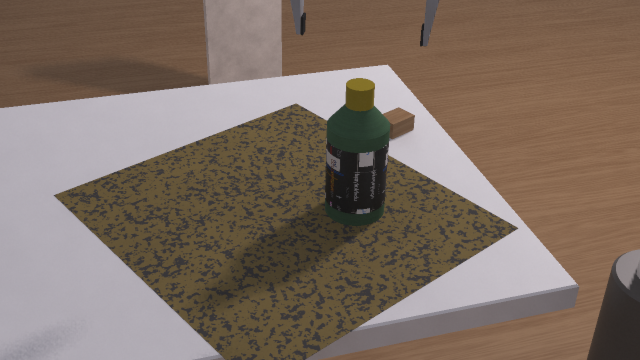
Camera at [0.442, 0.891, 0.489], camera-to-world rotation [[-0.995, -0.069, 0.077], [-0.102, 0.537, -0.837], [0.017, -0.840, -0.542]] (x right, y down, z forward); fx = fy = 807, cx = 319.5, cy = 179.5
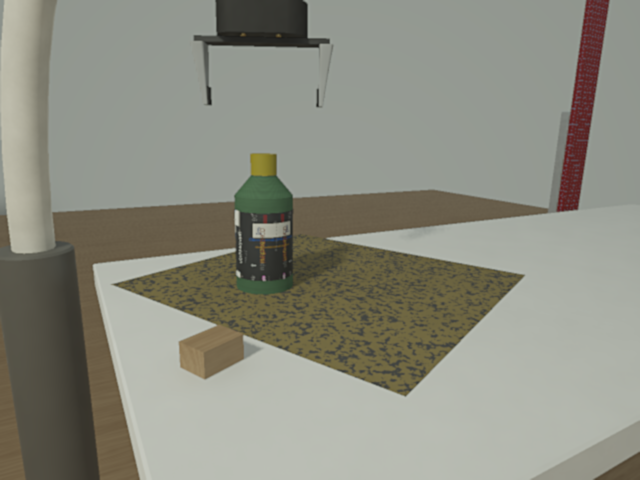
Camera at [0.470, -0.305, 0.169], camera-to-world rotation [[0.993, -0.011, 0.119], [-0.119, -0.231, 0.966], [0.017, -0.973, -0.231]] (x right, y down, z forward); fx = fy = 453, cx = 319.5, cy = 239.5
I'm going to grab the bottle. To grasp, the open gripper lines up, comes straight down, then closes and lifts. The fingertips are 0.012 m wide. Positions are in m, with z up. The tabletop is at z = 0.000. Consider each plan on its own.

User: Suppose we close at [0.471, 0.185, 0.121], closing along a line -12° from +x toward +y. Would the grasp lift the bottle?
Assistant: Yes

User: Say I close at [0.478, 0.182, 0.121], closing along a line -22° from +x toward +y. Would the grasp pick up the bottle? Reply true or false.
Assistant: true

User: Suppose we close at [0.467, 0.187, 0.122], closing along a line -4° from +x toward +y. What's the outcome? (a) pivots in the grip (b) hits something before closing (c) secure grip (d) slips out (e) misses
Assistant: c

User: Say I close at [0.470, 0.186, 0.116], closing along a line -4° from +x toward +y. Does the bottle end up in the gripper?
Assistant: Yes

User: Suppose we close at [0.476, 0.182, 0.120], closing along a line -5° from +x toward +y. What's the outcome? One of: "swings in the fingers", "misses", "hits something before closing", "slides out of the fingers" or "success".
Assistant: success

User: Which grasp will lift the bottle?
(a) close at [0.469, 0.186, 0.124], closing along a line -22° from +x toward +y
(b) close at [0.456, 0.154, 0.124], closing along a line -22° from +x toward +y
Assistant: (a)
